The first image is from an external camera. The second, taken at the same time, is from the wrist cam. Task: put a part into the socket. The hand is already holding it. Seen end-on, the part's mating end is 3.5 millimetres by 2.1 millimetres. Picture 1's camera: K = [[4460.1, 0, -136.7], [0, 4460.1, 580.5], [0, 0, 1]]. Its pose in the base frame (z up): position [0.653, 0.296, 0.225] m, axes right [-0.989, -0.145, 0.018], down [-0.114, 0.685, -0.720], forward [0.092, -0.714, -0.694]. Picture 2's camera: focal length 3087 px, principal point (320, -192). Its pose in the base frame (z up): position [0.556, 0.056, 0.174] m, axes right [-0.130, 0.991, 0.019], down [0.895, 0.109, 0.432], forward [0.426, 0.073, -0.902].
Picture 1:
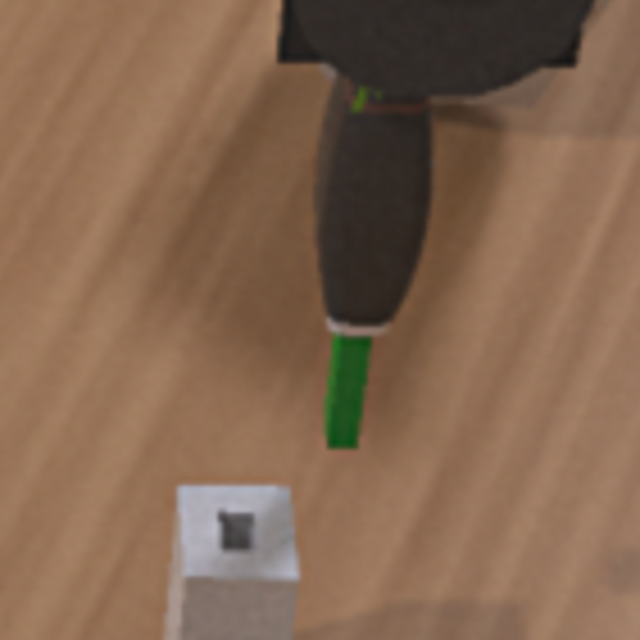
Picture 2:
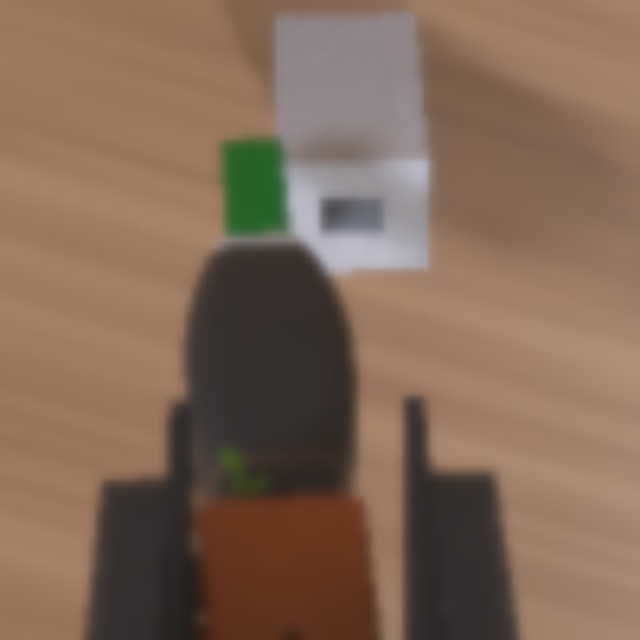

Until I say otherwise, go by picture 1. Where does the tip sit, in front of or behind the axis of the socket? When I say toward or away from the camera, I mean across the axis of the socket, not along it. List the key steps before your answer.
Picture 1: tip at (340, 432), socket at (238, 531)
Picture 2: tip at (251, 153), socket at (352, 216)
Let g be the gap along the axis, d the offset away from picture 1's camera, and s the offset to the right in picture 1
s ≈ 6.1 mm
In picture 1 it looks 7.4 mm out along the axis: 0.73 g + 0.68 d - 0.01 s = 7.4
In picture 2 it looks -5.6 mm across the axis (right is positive): -0.98 d + 0.18 s = -5.6
Solving: g = 3.9 mm, d = 6.8 mm
Final answer: Behind

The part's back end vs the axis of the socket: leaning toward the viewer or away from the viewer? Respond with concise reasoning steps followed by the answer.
If it were straight, the part would be seen about 48° from end-on
It's seen about 46° from end-on
Its back end leans 48 - 46 = 2° toward the viewer, so its tip points away from the viewer
Final answer: Toward

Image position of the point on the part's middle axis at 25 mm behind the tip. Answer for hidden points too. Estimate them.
(377, 154)

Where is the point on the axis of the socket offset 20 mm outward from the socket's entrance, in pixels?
(261, 306)

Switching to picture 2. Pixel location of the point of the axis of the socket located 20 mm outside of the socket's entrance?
(362, 421)

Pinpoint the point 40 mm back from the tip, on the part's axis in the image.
(289, 617)

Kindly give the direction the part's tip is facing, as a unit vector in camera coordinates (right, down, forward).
[-0.06, -0.43, 0.90]

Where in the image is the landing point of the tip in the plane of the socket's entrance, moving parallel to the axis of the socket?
(251, 118)

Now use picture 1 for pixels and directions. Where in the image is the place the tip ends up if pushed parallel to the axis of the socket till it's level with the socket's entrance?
(335, 474)
